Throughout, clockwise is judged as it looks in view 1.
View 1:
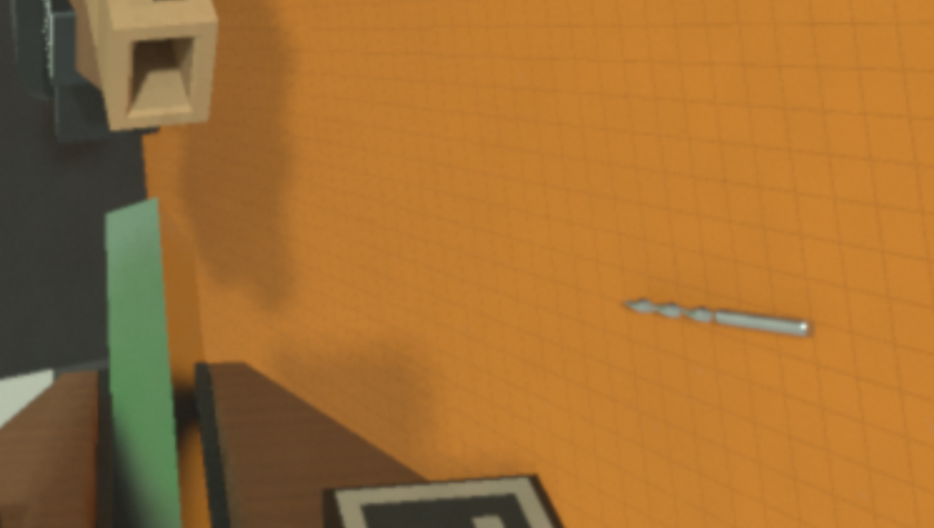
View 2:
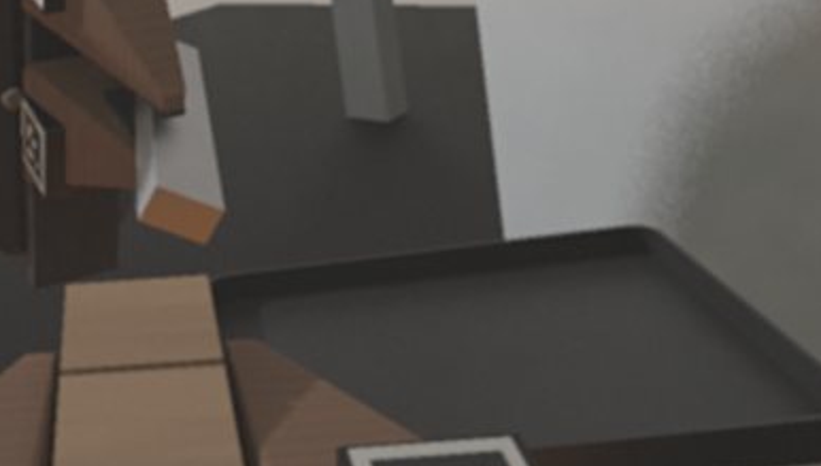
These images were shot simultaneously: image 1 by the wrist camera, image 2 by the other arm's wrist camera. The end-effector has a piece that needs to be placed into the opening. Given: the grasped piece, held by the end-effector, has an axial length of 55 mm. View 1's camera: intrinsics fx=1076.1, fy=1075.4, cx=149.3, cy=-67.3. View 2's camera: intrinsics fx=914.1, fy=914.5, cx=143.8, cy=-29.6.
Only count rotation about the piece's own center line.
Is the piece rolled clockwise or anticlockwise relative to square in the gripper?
Anticlockwise
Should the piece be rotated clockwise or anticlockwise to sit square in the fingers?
Clockwise
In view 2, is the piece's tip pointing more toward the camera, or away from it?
Toward
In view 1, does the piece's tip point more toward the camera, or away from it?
Away
